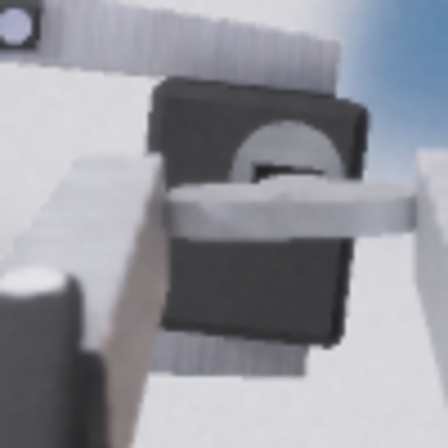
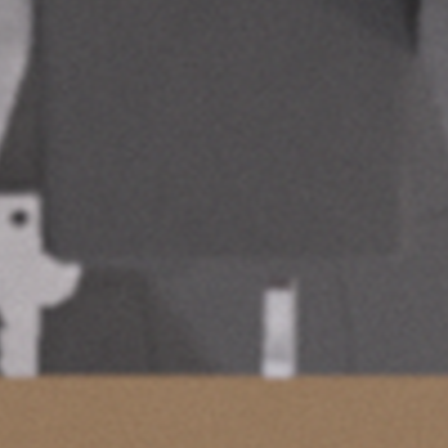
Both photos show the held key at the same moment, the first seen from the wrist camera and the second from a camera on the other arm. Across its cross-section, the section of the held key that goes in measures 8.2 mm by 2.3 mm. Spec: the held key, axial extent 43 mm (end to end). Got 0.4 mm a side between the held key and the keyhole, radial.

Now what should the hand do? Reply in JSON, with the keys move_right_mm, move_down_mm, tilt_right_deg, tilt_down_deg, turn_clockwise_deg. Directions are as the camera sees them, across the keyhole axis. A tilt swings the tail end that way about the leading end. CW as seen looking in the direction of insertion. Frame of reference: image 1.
{"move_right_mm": -0.3, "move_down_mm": 0.0, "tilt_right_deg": 0, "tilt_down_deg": 0, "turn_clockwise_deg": 8}
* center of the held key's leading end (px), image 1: [290, 184]
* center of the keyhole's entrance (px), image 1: [287, 178]
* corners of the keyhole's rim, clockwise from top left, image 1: [253, 162], [324, 170], [321, 194], [251, 186]
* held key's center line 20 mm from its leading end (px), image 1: [290, 198]
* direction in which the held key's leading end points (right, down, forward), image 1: [-0.02, -0.10, 0.99]
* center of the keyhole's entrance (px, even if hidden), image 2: [280, 181]
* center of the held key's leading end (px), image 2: [279, 284]
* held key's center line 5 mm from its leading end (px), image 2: [279, 329]
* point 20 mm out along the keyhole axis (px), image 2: [278, 365]
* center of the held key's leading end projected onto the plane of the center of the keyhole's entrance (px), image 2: [280, 179]
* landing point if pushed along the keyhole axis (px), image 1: [290, 178]
